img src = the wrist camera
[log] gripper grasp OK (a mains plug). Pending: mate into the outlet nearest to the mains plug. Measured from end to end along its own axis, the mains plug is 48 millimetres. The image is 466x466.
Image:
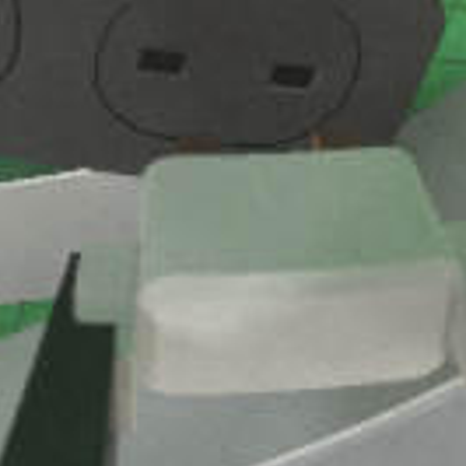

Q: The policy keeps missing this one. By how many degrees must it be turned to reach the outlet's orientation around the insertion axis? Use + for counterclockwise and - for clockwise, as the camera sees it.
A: -11°
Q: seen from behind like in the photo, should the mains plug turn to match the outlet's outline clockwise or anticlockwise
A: clockwise
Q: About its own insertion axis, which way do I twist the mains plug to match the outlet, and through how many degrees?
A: Clockwise, through 11 degrees.
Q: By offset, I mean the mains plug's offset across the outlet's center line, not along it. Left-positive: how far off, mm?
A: -4.1 mm
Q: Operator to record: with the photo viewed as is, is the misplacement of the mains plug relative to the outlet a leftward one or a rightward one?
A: Rightward
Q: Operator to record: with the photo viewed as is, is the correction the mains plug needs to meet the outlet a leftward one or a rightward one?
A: Leftward
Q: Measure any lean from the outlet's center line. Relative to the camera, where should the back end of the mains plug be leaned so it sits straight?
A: Away from the camera
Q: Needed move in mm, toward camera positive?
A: 7.9 mm
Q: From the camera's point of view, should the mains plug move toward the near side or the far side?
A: Toward the near side.
